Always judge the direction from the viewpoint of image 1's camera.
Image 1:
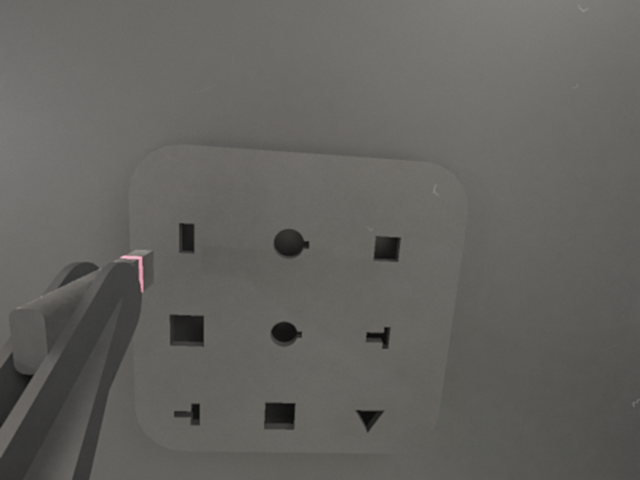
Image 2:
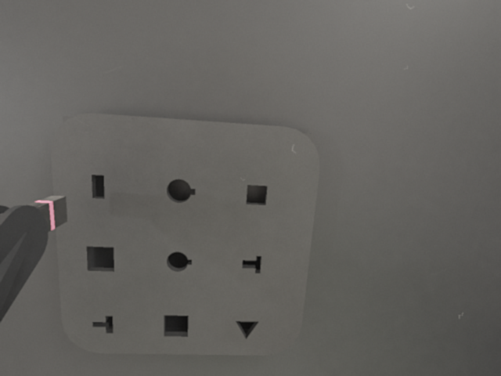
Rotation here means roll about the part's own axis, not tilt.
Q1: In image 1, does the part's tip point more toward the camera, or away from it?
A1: away

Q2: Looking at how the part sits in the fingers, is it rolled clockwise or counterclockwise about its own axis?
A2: clockwise
